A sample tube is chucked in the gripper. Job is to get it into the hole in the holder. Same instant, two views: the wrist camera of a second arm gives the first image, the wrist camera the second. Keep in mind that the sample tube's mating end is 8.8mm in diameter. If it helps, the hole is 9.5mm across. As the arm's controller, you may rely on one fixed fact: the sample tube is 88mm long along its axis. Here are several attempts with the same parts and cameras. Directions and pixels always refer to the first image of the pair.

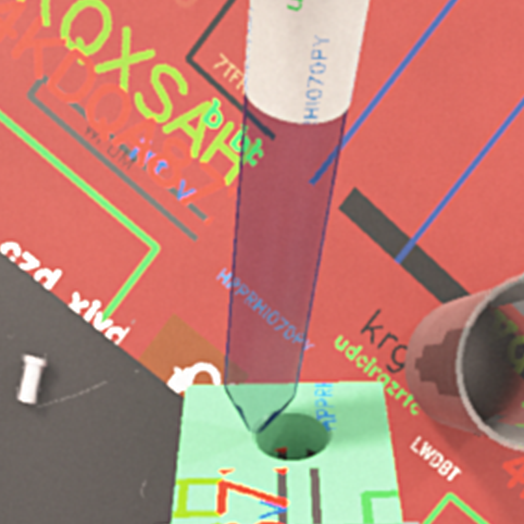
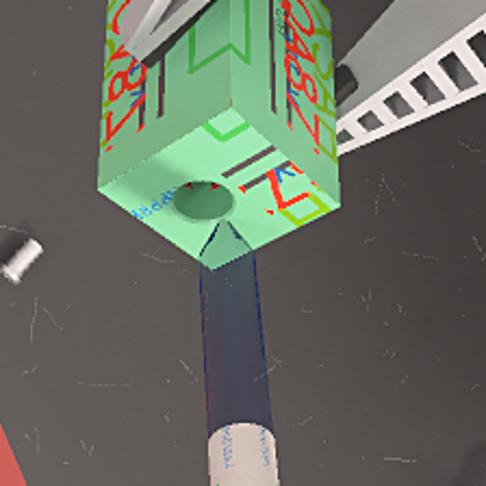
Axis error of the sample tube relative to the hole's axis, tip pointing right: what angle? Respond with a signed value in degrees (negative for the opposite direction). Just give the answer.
-7

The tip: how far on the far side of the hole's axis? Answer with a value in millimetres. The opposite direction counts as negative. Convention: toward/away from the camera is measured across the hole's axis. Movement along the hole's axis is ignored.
-0.3

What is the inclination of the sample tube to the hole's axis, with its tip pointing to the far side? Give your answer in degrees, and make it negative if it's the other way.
10
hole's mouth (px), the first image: [291, 433]
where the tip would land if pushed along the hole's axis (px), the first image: [255, 436]
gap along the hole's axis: 1.6 mm

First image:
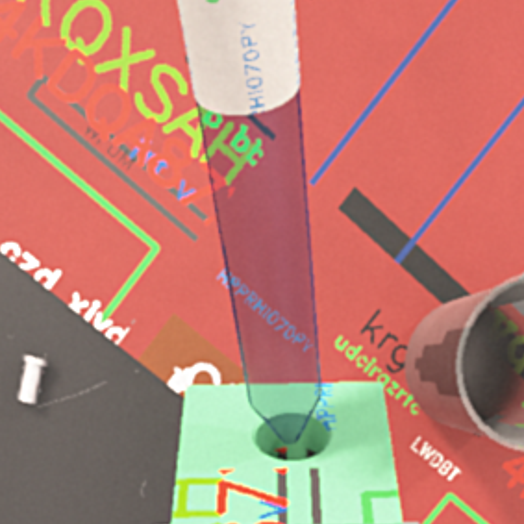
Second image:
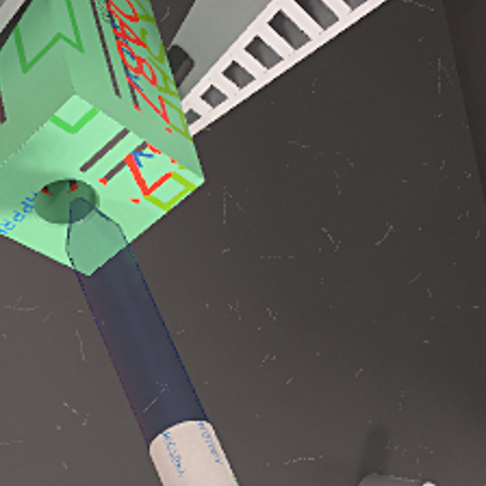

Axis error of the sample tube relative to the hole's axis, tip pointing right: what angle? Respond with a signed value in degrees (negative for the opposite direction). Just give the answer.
4

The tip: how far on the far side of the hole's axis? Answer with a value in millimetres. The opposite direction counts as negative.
-2.1

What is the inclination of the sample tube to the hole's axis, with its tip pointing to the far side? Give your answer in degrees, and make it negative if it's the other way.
7
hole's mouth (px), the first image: [291, 433]
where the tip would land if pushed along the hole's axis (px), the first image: [290, 444]
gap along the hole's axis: 1.1 mm

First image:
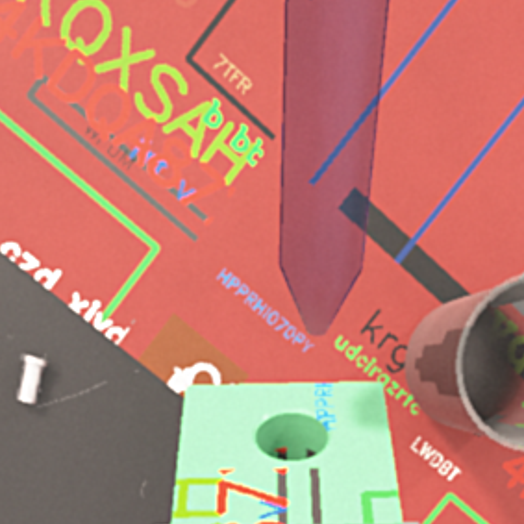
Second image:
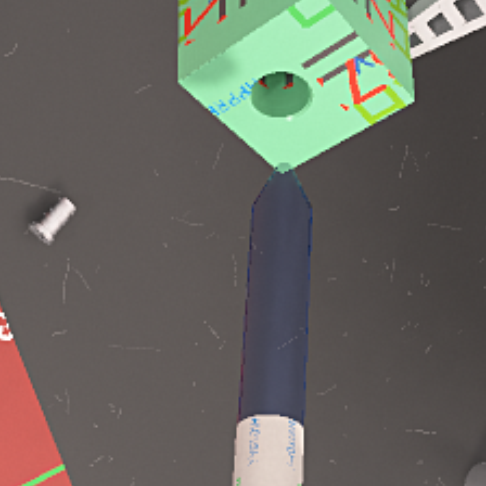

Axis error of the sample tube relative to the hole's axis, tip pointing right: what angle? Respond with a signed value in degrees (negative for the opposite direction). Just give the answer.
-2

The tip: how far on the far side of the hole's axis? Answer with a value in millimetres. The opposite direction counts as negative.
-2.4

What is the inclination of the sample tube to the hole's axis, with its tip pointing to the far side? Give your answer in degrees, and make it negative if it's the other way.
-3
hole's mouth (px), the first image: [291, 433]
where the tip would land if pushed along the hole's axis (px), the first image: [314, 446]
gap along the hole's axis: 17.1 mm

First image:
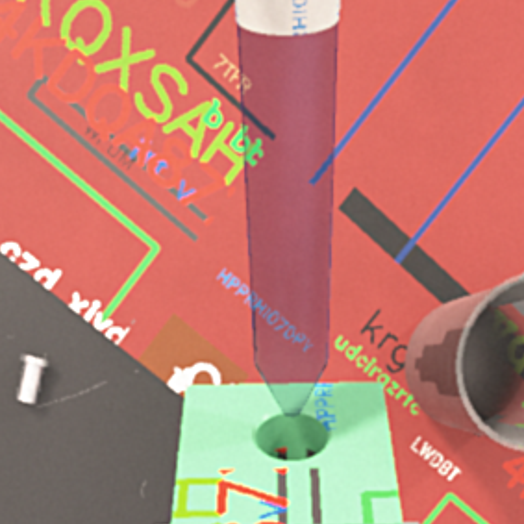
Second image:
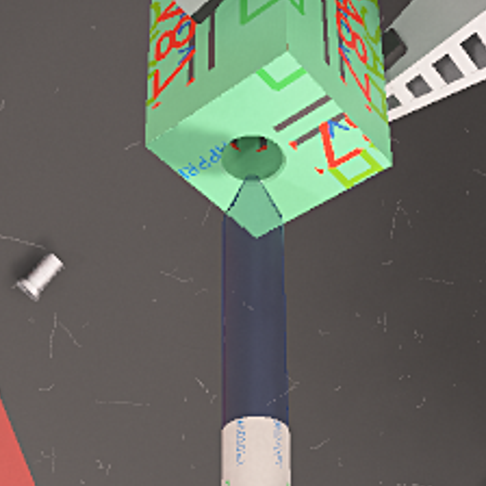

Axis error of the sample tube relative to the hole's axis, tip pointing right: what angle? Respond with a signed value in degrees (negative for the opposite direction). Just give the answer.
0

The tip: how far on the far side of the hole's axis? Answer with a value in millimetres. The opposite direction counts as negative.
0.0

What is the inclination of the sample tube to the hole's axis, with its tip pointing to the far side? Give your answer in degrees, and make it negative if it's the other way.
0
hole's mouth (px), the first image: [291, 433]
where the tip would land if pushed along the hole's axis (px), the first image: [291, 433]
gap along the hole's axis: 3.6 mm

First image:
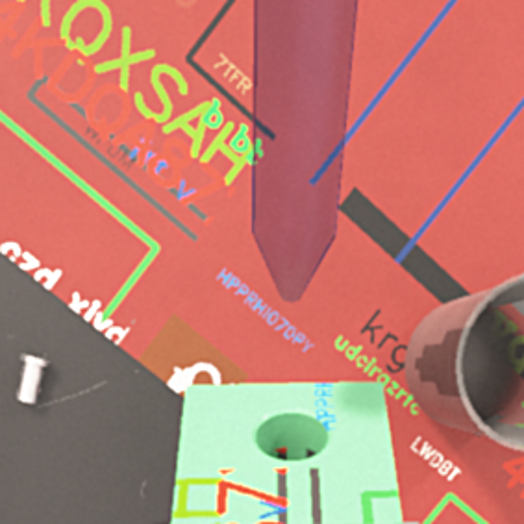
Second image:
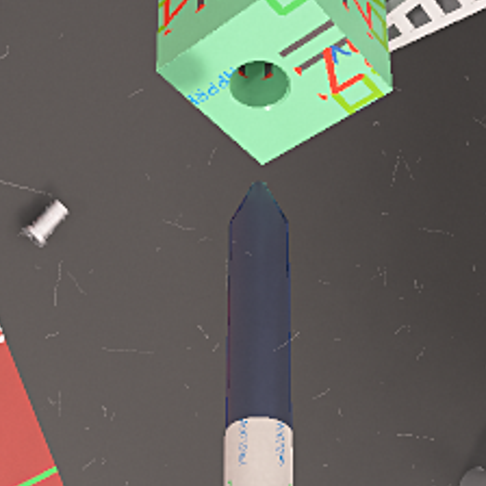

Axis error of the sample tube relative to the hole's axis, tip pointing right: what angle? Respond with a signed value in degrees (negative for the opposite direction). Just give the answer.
-3

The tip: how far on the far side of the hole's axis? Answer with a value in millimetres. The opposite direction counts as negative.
0.2

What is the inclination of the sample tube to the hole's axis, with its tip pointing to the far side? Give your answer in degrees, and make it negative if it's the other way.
1
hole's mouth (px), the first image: [291, 433]
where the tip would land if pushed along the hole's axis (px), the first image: [291, 432]
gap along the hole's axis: 19.7 mm

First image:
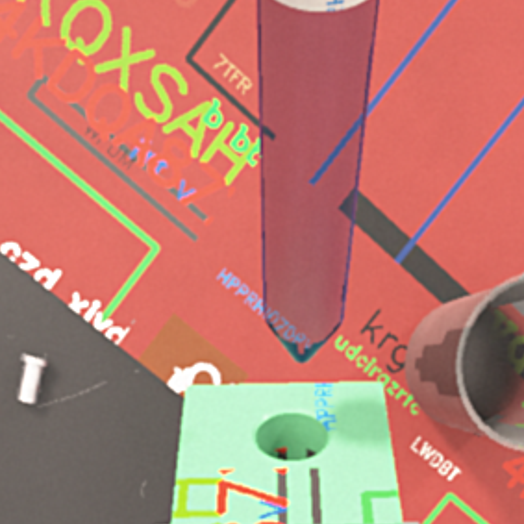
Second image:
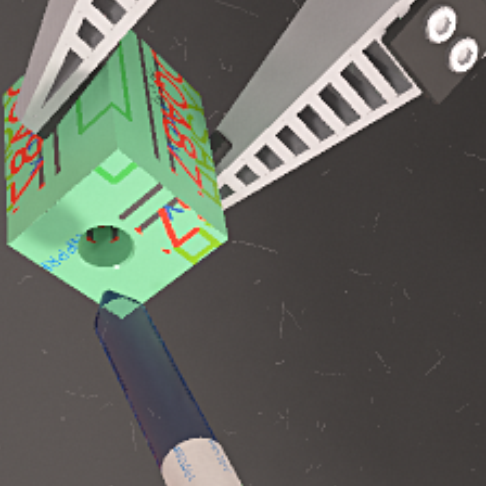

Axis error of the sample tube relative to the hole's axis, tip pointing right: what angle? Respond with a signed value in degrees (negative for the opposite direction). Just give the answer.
-1

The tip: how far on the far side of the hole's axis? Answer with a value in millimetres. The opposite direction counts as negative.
-0.7

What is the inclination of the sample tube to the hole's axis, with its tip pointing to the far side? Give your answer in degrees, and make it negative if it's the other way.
17
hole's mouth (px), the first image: [291, 433]
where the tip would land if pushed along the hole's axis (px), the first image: [301, 437]
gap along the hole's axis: 12.5 mm
